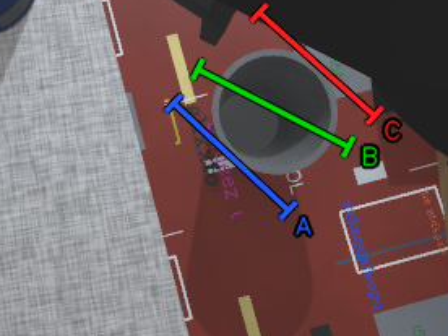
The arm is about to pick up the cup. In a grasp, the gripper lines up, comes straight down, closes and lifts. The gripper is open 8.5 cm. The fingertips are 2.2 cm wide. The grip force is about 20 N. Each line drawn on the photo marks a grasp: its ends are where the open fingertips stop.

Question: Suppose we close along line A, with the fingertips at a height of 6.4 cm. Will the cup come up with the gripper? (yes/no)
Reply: no
